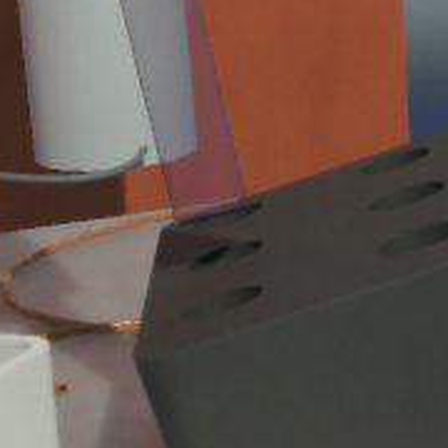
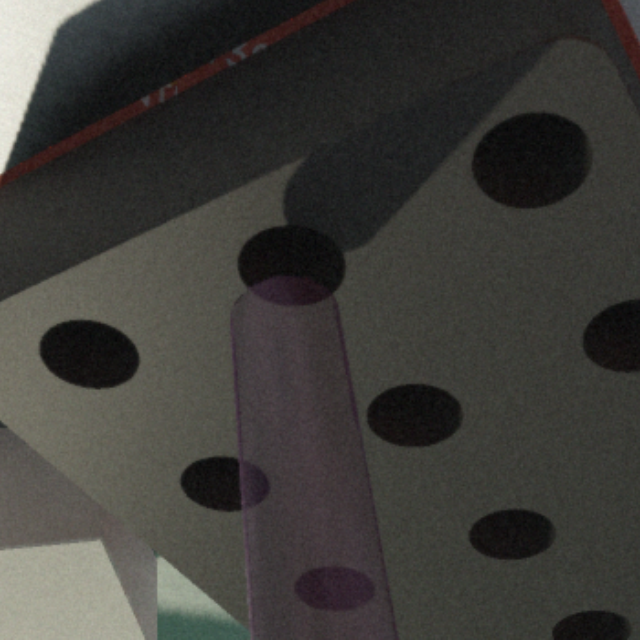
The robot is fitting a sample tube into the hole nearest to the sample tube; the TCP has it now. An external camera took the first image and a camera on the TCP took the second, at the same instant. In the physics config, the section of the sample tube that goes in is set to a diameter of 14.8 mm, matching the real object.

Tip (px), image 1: (212, 216)
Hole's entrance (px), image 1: (224, 255)
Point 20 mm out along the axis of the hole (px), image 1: (191, 159)
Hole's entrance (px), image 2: (291, 267)
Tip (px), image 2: (284, 311)
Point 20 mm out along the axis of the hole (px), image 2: (283, 373)
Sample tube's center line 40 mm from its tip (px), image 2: (316, 578)
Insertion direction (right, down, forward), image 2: [0.03, -0.62, 0.78]
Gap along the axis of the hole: 8.3 mm
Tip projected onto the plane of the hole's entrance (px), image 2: (287, 270)
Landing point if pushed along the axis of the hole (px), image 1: (226, 256)
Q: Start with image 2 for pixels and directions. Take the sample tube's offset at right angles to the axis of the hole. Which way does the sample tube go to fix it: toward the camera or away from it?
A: Toward the camera, 0.7 mm.
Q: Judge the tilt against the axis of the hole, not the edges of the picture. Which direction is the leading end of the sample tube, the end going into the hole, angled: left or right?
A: left
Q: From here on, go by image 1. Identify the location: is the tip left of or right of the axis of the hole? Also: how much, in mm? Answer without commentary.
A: Right, 0.2 mm
